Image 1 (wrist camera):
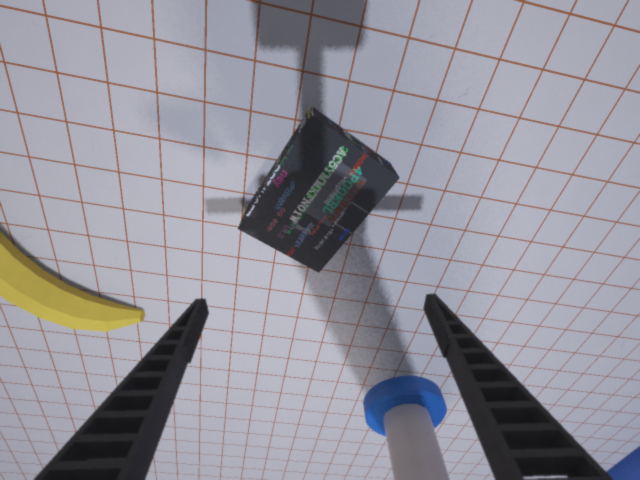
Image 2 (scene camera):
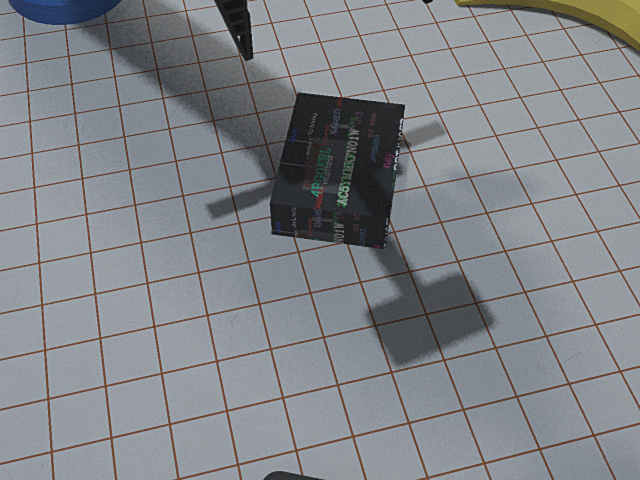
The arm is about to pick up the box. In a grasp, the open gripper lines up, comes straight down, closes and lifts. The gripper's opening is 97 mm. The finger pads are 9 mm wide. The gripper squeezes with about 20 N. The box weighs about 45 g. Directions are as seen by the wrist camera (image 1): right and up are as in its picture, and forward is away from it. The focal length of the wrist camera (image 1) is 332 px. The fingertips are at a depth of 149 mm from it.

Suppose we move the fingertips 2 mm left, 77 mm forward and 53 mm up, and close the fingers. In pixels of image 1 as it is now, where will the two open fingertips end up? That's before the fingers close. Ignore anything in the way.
(243, 204) and (386, 202)

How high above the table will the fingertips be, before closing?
22 mm

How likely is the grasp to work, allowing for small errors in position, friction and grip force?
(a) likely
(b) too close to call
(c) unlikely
a

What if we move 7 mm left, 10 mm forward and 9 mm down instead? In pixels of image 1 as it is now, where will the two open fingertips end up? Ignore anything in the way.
(201, 319) and (403, 315)

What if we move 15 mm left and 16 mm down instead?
(173, 342) and (390, 337)
